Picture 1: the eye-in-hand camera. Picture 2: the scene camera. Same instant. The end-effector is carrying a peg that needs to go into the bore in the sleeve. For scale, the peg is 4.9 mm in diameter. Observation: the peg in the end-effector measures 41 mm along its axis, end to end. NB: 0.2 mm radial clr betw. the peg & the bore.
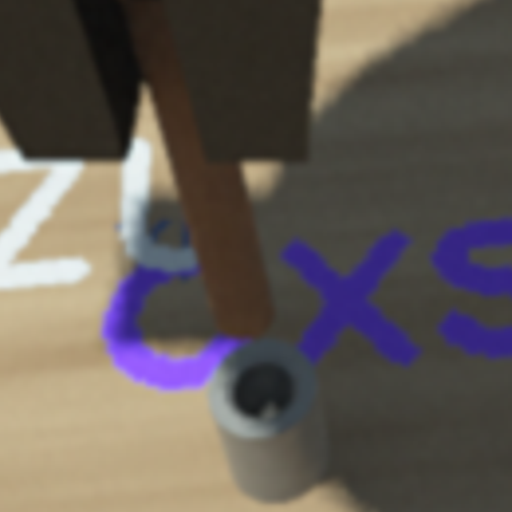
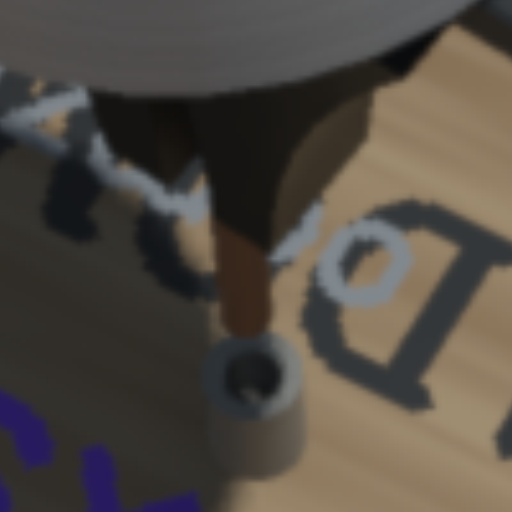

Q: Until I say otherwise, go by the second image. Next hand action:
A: It's lined up and straight, so push it straight in.
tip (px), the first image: [244, 314]
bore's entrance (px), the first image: [262, 387]
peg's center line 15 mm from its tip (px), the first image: [217, 209]
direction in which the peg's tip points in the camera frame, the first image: [0.01, 0.65, 0.76]
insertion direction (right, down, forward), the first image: [0.00, 0.65, 0.76]
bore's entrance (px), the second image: [252, 373]
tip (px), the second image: [246, 314]
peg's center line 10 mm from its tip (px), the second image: [242, 263]
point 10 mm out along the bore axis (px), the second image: [247, 325]
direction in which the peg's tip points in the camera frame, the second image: [0.00, 0.52, 0.86]
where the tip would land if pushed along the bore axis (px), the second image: [252, 373]
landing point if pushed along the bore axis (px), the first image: [262, 387]
